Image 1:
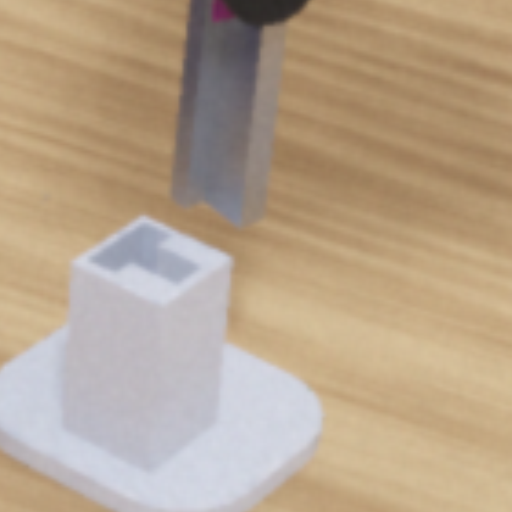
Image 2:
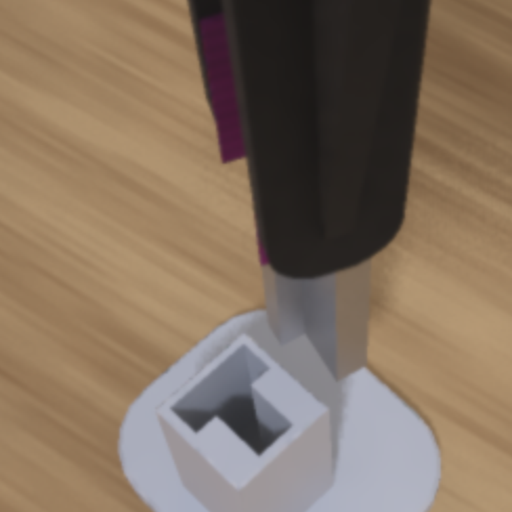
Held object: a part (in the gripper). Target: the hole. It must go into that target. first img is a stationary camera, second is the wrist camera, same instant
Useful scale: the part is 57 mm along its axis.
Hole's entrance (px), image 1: (152, 257)
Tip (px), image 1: (226, 206)
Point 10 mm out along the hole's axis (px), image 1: (157, 198)
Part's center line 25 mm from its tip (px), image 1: (242, 59)
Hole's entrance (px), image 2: (241, 407)
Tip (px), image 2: (328, 340)
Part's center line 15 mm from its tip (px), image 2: (327, 286)
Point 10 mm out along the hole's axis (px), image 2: (234, 375)
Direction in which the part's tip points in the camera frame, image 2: [0.00, 0.41, 0.91]
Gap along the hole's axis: 3 mm
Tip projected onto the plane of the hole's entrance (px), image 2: (329, 350)
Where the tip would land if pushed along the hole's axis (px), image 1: (224, 224)
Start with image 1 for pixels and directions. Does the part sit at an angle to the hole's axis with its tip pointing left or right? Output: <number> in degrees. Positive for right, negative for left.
-1
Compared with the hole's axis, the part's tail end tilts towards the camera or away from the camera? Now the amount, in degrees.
Towards, 1°
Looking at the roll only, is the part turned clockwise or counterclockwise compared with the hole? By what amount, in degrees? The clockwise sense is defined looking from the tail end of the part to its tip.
Clockwise, 14°
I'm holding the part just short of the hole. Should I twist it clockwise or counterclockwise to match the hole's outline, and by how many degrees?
Counterclockwise, 14 degrees.
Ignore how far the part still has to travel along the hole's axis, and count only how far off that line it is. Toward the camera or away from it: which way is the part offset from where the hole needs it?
Away
